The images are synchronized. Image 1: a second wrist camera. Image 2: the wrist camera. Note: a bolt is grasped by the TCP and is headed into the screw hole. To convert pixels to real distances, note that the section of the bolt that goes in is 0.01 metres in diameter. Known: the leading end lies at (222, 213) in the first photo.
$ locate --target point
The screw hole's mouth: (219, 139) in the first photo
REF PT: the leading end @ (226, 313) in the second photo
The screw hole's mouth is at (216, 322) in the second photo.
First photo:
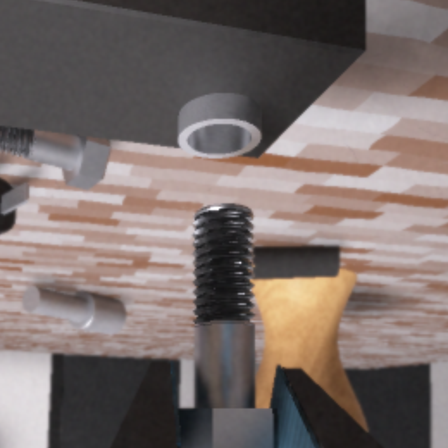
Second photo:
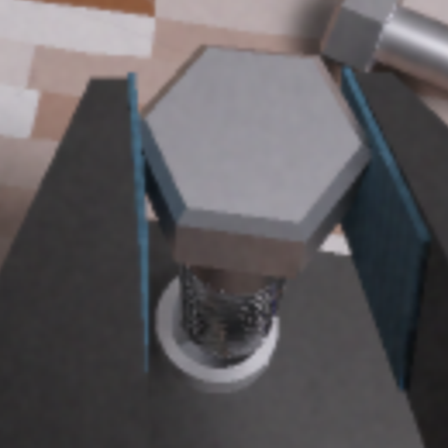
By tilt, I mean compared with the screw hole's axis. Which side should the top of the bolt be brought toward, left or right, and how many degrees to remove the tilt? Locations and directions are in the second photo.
Right, 2°
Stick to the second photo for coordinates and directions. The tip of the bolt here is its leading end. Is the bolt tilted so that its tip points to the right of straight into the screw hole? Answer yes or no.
yes
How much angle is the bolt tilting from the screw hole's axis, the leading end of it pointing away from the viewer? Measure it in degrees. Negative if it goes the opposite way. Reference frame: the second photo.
1
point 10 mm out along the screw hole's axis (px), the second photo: (223, 291)
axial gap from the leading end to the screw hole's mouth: 14.5 mm
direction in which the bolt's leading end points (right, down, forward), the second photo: [0.10, 0.53, 0.84]
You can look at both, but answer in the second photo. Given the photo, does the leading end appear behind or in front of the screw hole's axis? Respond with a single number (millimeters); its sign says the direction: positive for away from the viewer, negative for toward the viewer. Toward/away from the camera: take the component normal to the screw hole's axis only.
-4.1
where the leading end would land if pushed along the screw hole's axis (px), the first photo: (224, 127)
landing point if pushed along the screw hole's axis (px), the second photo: (216, 357)
